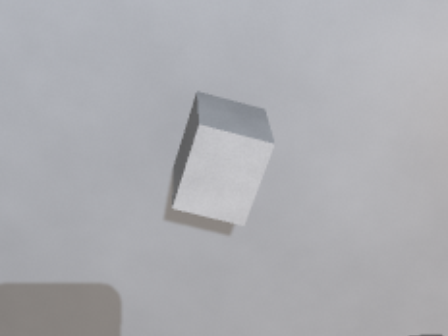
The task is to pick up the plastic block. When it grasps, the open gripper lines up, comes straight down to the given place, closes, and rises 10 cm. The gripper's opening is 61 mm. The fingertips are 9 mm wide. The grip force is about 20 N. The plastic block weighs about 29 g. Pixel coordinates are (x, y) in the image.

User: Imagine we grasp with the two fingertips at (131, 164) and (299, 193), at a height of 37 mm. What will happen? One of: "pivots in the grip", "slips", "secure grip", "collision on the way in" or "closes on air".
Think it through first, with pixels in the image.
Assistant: Way in: clear.
Between the pads: nothing. They close 5 mm short of it.
Answer: closes on air
